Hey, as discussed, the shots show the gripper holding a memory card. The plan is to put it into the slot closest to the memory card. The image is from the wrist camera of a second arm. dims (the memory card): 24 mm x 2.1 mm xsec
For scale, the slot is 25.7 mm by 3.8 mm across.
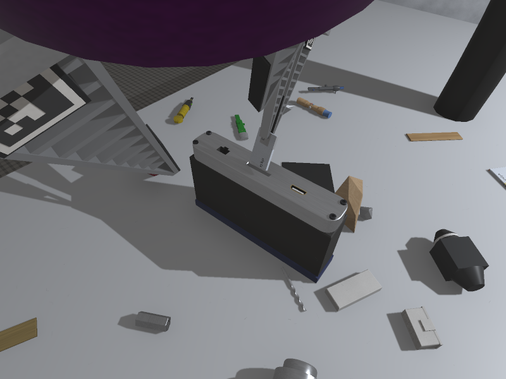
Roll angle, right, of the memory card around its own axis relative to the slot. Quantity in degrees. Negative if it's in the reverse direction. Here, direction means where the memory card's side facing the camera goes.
-18
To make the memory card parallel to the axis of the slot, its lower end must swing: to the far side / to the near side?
Far side
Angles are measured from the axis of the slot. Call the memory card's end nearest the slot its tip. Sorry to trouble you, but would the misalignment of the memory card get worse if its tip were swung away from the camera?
No
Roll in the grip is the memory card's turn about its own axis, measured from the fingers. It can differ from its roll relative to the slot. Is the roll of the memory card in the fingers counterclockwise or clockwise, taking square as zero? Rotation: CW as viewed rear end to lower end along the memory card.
Clockwise
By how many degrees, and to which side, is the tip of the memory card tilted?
14° to the left
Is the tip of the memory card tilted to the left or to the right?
The tip is tilted to the left.
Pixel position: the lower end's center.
[258, 165]
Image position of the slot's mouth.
[258, 169]
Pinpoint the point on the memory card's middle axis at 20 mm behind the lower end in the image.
[264, 144]
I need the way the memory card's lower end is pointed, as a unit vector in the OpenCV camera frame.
[-0.28, 0.88, 0.38]
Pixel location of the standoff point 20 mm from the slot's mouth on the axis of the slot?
[259, 152]
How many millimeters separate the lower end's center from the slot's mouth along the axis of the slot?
5 mm
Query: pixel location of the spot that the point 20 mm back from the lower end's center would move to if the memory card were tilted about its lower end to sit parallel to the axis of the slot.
[259, 148]
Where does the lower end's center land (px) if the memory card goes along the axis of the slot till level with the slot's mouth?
[258, 169]
